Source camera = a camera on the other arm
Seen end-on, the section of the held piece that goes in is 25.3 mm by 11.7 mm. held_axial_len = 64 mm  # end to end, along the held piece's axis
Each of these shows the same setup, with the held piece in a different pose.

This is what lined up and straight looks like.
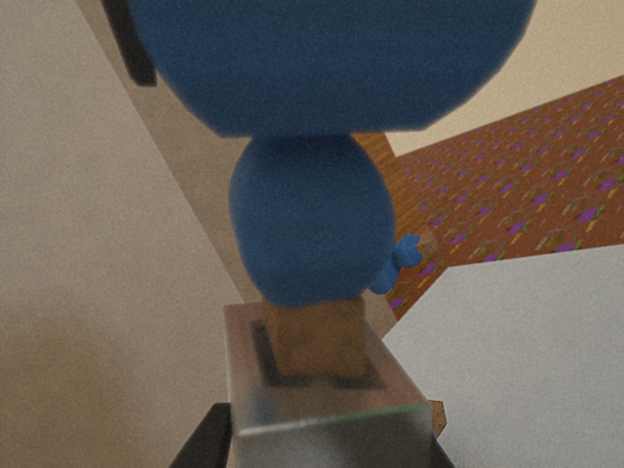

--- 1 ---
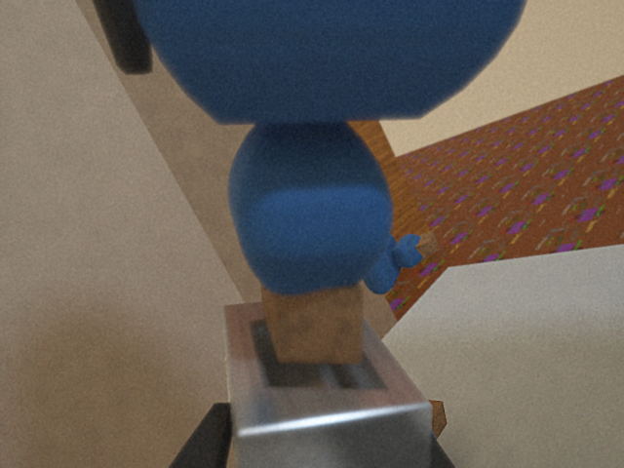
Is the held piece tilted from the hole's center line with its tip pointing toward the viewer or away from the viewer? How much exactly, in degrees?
0.0°
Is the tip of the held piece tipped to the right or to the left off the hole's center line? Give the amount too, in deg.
left, 0.1°
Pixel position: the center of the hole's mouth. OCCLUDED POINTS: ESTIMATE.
[306, 344]

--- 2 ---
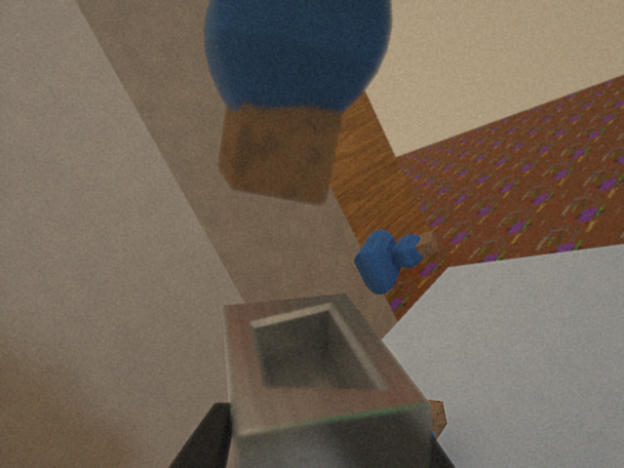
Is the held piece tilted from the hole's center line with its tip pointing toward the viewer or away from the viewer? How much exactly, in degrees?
toward, 2.0°
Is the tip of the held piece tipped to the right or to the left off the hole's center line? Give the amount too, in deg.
left, 11.4°
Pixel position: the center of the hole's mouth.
[306, 344]

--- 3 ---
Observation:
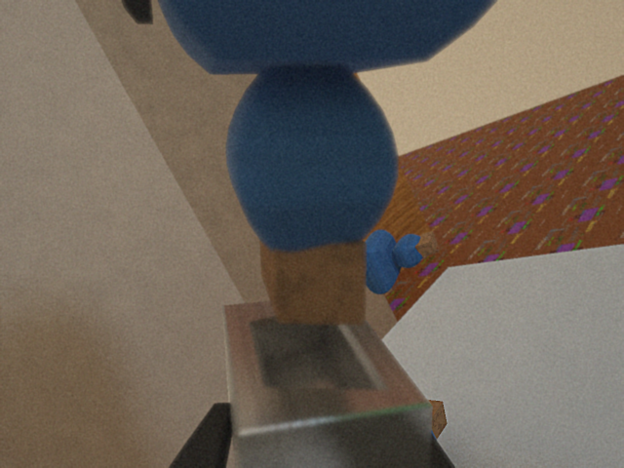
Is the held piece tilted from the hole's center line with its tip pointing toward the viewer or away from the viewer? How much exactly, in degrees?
0.0°
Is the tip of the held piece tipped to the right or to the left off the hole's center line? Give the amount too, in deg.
left, 0.3°
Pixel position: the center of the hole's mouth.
[306, 344]

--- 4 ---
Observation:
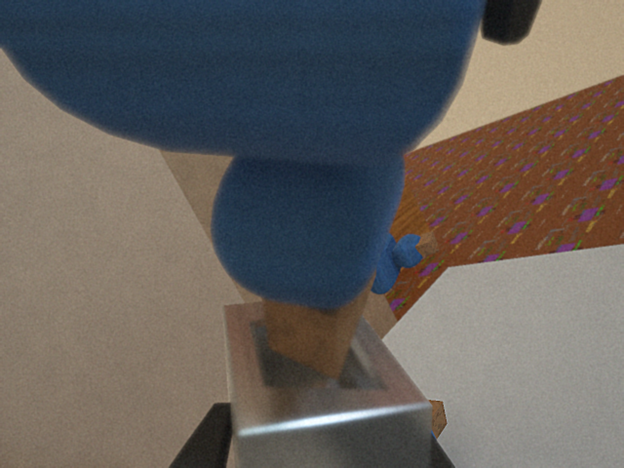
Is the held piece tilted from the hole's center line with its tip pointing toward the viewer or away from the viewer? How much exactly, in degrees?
away, 15.7°
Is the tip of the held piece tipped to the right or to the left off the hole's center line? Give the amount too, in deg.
right, 2.2°
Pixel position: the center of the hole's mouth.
[306, 344]
